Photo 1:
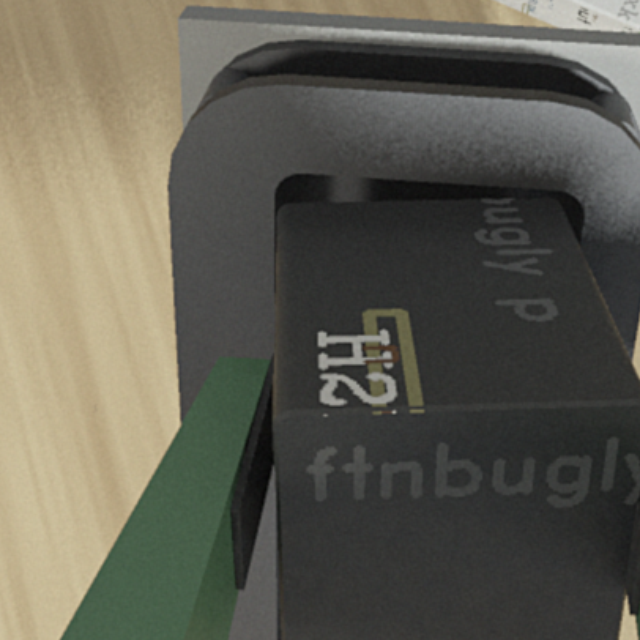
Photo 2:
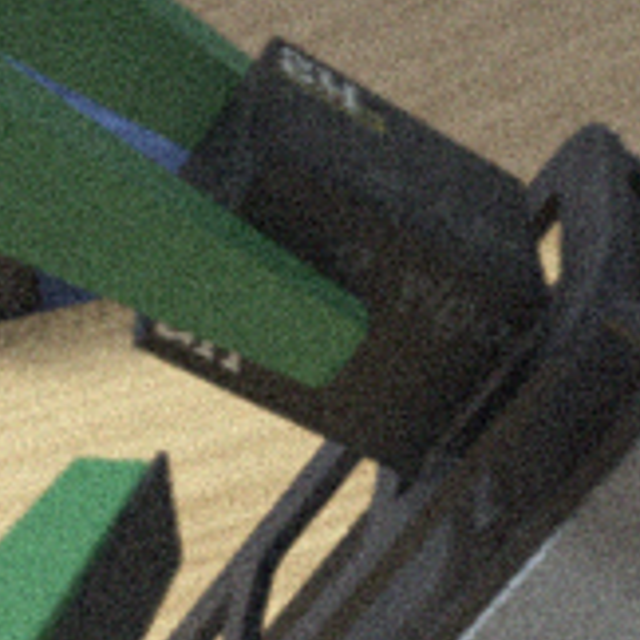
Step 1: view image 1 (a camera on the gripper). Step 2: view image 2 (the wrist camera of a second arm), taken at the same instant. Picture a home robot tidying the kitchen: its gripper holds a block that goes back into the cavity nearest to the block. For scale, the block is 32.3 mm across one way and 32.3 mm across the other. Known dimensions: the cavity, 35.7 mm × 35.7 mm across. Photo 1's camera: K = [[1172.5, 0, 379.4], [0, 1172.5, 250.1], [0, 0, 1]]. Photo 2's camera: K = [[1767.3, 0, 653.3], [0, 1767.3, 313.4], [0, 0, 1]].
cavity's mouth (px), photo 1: (421, 315)
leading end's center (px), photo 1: (416, 320)
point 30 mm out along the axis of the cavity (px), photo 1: (407, 475)
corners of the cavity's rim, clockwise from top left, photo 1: (273, 171), (588, 192), (553, 443), (275, 422)
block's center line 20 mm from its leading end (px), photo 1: (435, 423)
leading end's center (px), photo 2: (467, 325)
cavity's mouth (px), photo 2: (479, 339)
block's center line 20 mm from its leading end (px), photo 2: (338, 256)
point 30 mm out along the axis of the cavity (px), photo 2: (285, 219)
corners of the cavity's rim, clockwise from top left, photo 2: (558, 184), (559, 310), (393, 508), (413, 364)
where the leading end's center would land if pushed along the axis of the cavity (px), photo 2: (482, 334)
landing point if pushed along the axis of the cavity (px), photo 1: (417, 310)

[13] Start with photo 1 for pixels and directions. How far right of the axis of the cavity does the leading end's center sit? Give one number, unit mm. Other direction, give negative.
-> -0.5

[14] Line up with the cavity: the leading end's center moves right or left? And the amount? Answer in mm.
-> 0.5 mm right

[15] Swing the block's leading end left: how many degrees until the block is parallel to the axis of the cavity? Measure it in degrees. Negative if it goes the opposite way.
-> -8

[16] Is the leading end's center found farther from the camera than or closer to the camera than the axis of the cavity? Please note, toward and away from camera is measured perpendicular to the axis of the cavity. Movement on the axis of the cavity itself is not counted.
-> closer

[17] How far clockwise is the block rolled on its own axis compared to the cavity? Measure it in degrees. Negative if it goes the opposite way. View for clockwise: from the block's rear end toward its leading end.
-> -2

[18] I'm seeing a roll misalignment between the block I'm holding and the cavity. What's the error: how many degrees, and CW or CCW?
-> 2° CCW

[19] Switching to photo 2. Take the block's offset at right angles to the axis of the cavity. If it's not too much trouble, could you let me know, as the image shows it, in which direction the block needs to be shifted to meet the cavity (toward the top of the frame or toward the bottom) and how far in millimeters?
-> Toward the bottom of the frame, 0.8 mm

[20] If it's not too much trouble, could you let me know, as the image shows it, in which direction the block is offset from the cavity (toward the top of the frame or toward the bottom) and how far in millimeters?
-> Toward the top of the frame, 0.8 mm
